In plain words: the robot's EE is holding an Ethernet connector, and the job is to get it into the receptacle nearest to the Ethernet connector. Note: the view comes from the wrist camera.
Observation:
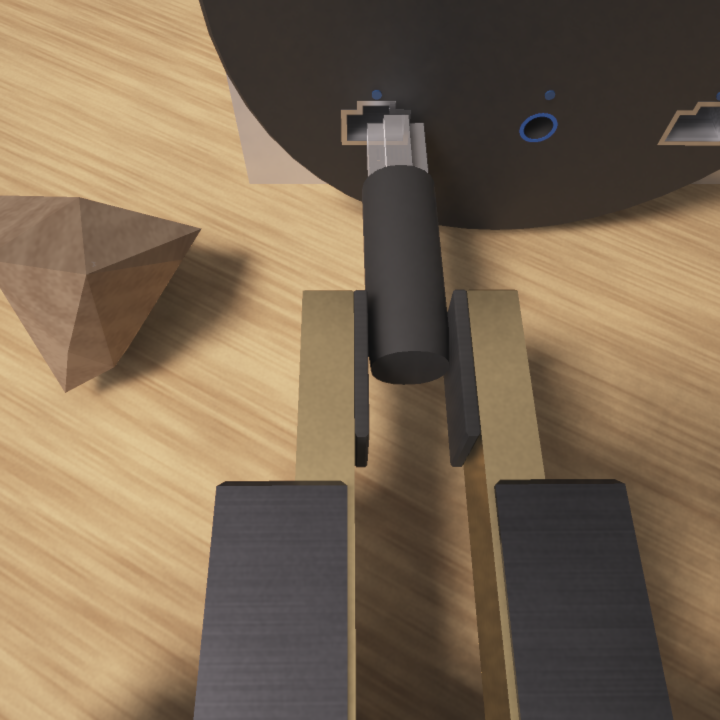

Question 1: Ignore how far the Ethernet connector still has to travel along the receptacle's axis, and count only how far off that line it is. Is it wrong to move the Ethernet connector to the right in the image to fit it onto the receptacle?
Yes
